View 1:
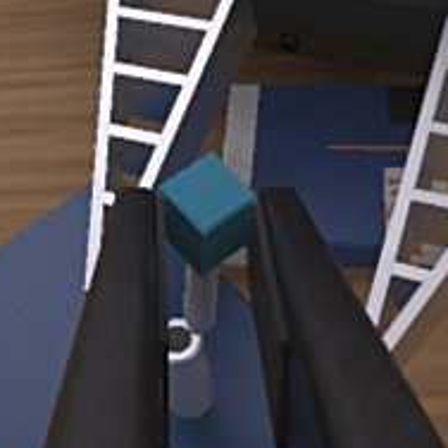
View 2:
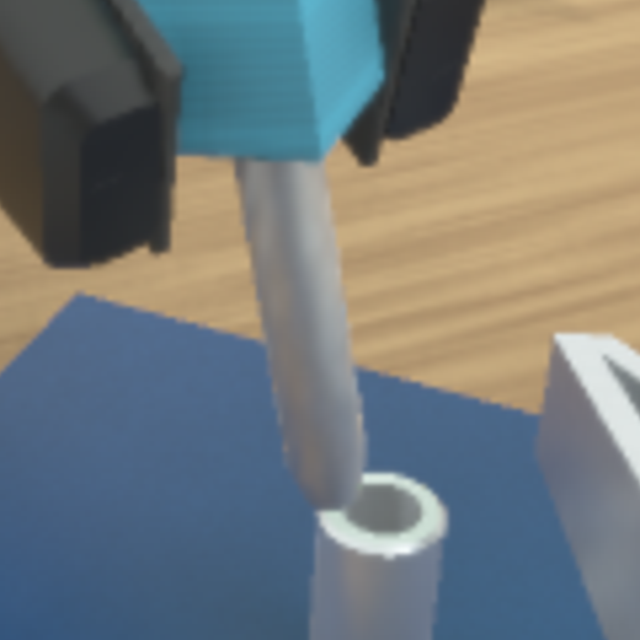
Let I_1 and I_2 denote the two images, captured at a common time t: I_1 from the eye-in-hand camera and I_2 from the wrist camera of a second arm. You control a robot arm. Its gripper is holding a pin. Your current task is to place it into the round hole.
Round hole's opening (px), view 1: (176, 339)
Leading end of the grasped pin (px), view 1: (198, 326)
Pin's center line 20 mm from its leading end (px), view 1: (203, 261)
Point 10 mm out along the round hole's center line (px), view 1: (168, 304)
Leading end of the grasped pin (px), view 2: (332, 493)
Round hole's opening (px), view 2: (382, 508)
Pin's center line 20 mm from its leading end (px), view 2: (289, 226)
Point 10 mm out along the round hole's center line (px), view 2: (393, 385)
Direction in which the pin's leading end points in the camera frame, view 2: [0.21, 0.82, 0.54]
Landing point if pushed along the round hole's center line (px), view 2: (329, 528)
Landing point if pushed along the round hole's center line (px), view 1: (200, 336)
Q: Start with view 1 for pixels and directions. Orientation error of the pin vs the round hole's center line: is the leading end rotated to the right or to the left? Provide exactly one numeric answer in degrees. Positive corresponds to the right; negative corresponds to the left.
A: -8
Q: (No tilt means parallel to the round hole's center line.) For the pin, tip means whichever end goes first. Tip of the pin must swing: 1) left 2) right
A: 2
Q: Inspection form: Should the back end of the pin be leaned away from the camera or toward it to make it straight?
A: The back end should be leaned 7° away from the camera.
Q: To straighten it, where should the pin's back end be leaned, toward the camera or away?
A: It should be leaned away from the camera.
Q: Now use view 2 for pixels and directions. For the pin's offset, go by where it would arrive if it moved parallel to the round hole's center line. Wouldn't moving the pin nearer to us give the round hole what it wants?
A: No
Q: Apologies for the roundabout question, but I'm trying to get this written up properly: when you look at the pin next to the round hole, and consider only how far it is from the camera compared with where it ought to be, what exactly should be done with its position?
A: Move it farther from the camera
